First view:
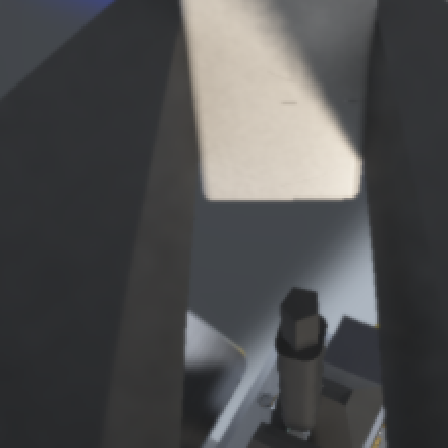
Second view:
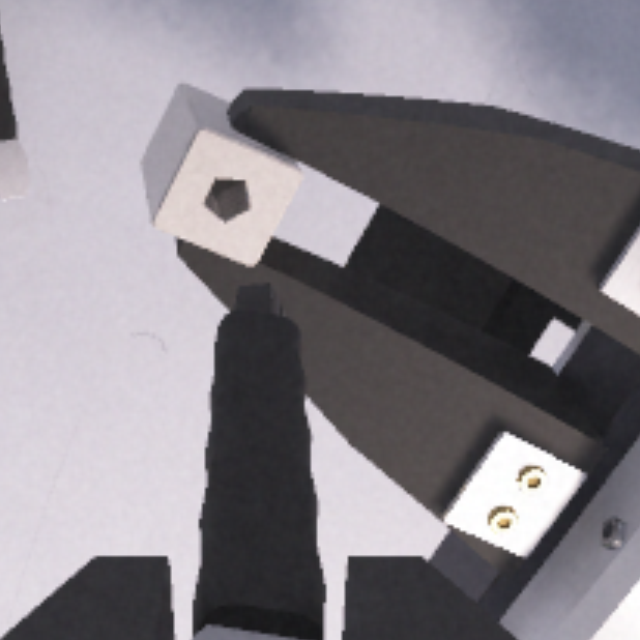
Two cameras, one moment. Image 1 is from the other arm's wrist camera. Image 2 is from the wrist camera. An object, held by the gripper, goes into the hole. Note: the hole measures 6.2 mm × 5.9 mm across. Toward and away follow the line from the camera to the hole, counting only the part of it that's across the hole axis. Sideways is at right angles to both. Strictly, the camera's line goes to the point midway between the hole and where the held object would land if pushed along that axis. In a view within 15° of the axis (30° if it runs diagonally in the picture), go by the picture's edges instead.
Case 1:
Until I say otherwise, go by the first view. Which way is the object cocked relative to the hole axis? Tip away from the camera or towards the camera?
Towards

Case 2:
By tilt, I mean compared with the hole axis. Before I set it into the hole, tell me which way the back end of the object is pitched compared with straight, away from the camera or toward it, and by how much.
Away from the camera by 8°

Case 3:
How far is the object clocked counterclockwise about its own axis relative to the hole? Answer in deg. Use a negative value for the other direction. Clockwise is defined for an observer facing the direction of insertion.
15

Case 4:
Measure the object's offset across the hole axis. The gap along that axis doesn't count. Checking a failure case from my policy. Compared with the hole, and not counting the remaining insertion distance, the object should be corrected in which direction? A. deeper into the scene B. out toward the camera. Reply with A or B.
A

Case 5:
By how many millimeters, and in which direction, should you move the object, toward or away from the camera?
0.8 mm away from the camera

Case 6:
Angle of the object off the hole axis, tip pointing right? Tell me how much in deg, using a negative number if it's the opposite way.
-1
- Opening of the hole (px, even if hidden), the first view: (280, 145)
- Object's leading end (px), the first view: (301, 303)
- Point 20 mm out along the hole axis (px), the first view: (281, 261)
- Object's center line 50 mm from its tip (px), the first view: (301, 405)
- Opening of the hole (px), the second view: (227, 198)
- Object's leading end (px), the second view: (257, 303)
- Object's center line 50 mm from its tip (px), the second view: (258, 584)
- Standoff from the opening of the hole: 28.4 mm
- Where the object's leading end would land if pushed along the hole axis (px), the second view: (224, 217)
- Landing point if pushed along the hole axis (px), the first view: (305, 150)

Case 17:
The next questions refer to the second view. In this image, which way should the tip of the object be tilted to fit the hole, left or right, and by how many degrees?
Left, 7 degrees

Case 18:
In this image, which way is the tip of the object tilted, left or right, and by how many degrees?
Right, 7 degrees

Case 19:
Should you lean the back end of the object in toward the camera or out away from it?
away
